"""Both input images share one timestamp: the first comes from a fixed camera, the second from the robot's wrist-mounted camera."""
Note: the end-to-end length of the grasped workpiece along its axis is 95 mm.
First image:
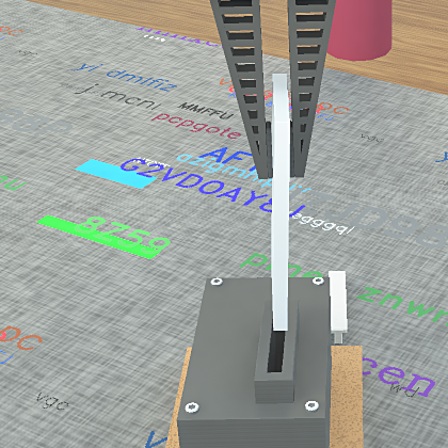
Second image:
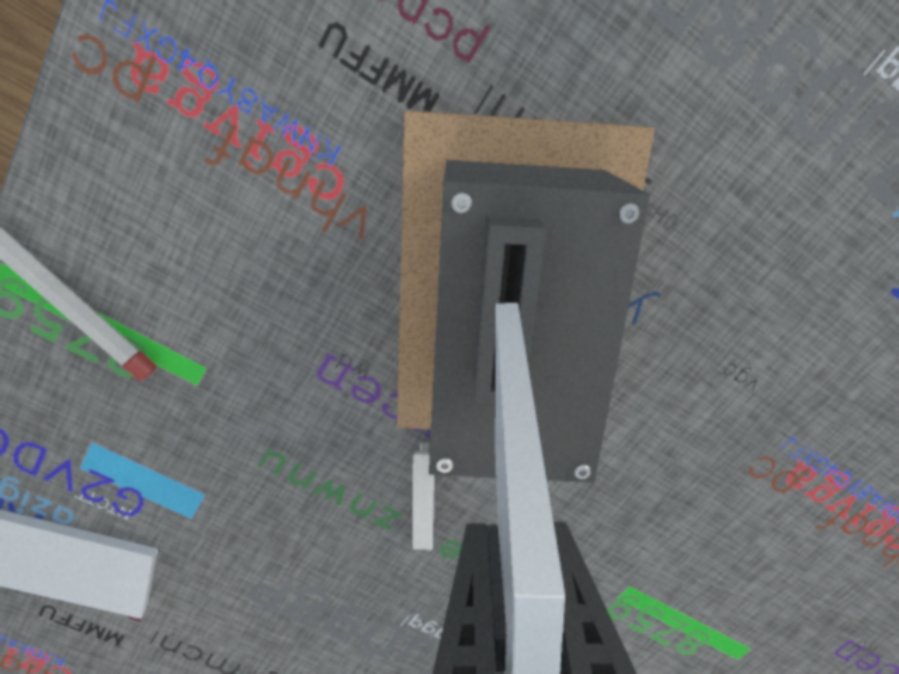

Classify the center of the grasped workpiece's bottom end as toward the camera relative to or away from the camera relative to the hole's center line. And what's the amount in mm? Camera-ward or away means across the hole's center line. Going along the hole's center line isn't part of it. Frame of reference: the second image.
away, 12.5 mm
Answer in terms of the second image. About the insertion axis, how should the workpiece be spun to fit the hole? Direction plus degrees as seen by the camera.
CW 4.8°
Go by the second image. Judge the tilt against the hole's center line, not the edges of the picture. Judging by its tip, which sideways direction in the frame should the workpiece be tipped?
Left
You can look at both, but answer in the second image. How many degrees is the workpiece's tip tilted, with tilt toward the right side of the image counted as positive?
2.5°
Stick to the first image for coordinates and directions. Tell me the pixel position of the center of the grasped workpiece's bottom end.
(279, 299)
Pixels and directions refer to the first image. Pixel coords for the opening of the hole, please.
(277, 337)
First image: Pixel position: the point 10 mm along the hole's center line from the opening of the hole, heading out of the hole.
(276, 318)
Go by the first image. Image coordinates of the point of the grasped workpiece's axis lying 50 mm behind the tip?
(279, 198)
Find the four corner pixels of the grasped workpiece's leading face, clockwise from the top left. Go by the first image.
(271, 269), (284, 269), (287, 330), (273, 331)
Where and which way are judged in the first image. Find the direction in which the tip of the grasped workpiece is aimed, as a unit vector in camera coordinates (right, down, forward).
[-0.07, 0.87, 0.49]
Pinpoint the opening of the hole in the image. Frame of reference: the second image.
(507, 322)
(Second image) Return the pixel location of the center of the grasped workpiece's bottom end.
(505, 380)
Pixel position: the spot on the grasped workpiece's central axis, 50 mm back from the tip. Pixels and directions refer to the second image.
(515, 497)
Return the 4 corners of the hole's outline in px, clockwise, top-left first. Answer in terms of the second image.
(504, 243), (526, 245), (510, 392), (490, 391)
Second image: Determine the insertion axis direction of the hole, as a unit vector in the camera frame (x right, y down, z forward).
[0.00, -0.40, 0.92]
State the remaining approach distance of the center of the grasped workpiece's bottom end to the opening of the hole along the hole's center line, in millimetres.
10.8 mm
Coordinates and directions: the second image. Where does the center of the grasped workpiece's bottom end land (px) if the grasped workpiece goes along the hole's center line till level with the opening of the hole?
(502, 363)
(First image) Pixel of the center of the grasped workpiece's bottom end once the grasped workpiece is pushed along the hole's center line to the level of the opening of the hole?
(279, 319)
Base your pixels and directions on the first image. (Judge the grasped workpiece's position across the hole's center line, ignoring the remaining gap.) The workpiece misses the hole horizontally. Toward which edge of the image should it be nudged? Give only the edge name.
left
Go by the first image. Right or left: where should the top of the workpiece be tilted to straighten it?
left
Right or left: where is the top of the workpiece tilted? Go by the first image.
right
